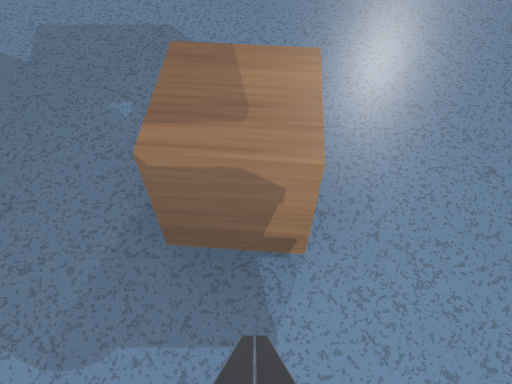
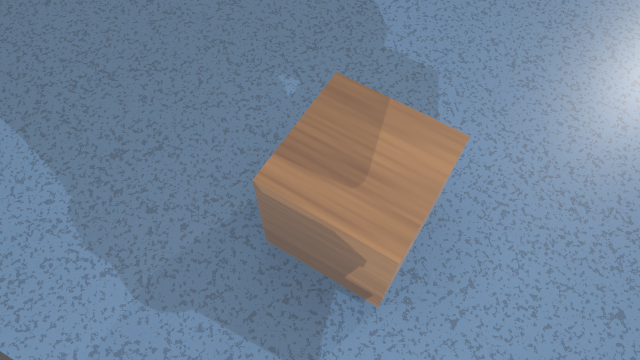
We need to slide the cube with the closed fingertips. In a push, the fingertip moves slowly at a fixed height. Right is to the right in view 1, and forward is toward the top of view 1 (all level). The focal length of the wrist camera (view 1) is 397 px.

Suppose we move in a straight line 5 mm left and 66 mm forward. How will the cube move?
It slides along with almost no turn.

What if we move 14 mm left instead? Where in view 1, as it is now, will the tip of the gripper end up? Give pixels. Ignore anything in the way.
(199, 364)
